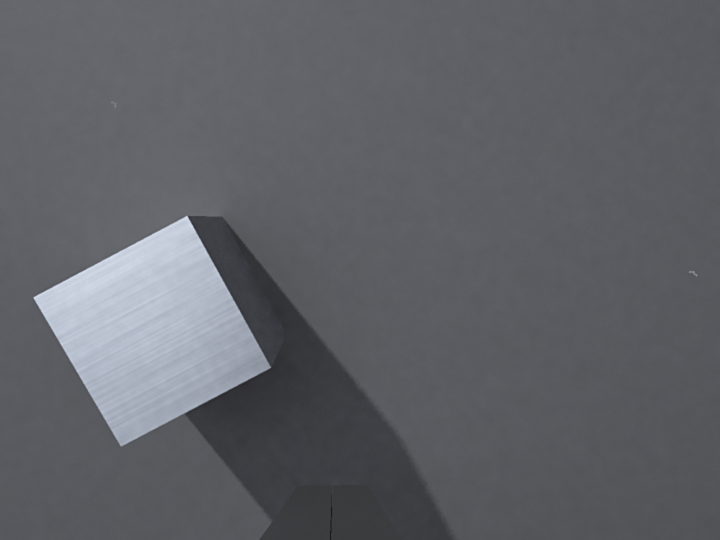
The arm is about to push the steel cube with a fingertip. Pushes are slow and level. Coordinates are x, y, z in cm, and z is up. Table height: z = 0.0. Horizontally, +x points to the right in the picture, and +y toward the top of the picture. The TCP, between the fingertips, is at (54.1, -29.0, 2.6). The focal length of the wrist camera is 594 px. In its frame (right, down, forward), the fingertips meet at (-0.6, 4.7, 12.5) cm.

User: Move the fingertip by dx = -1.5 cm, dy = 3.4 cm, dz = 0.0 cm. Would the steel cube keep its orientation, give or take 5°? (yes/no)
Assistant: no
